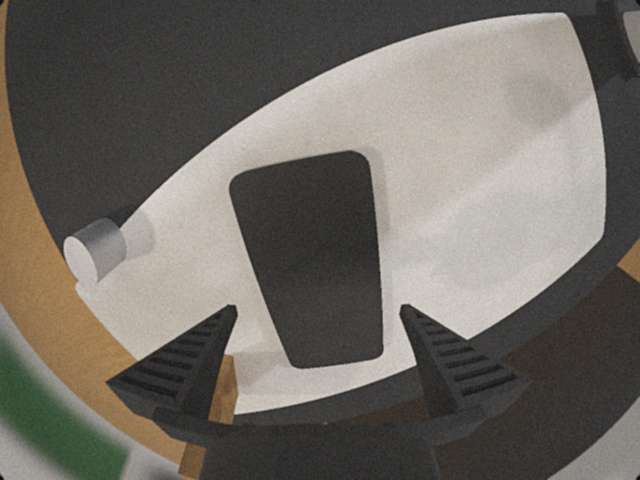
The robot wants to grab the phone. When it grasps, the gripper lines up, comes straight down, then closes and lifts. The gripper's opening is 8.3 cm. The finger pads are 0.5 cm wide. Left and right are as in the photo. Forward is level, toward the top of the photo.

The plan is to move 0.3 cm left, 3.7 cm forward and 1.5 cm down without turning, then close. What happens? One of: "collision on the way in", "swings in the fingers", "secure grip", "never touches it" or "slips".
never touches it

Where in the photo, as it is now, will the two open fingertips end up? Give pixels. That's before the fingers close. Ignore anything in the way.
(229, 232) and (396, 231)

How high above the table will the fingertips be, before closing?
1.2 cm

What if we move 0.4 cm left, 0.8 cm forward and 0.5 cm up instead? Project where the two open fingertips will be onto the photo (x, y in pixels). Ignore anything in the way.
(224, 303) and (398, 304)

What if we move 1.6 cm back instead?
(243, 332) and (393, 331)

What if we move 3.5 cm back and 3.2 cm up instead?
(237, 398) and (400, 398)

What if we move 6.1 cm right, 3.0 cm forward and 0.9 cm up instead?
(366, 270) and (516, 263)
